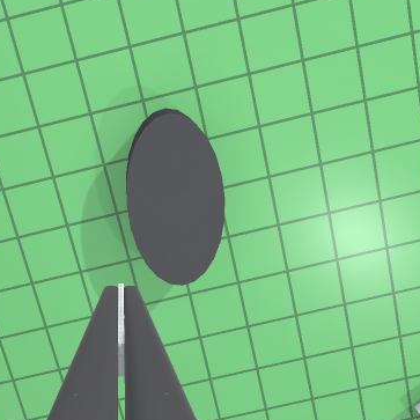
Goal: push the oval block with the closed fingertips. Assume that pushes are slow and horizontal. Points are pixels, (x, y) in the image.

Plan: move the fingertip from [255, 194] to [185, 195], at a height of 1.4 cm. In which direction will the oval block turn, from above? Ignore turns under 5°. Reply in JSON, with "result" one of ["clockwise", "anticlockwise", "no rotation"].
{"result": "no rotation"}
